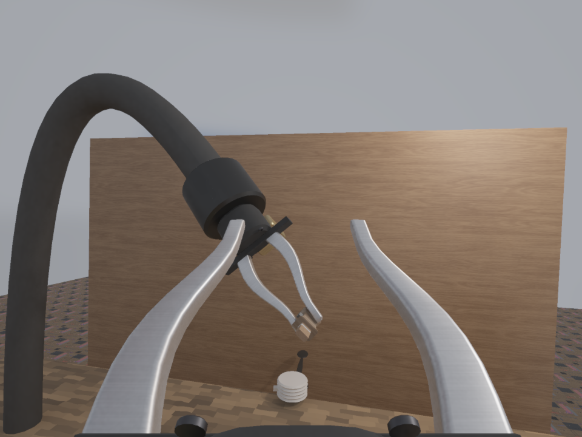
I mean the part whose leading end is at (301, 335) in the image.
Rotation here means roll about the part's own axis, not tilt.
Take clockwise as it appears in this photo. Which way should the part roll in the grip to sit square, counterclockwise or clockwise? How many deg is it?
clockwise, 8°
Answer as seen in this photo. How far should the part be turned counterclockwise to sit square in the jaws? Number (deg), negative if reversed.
-8
